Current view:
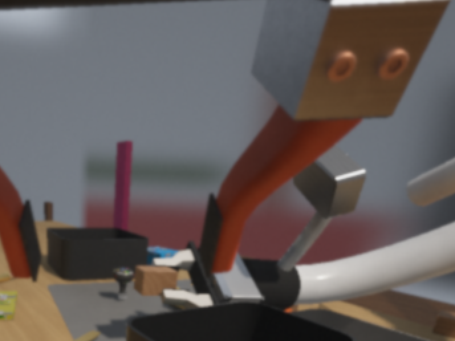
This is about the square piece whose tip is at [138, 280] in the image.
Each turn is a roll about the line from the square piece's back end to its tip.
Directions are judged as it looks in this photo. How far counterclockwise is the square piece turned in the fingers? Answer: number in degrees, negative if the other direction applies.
31

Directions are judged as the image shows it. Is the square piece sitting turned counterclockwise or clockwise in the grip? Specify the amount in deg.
31 degrees counterclockwise

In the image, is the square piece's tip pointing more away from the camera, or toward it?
Toward
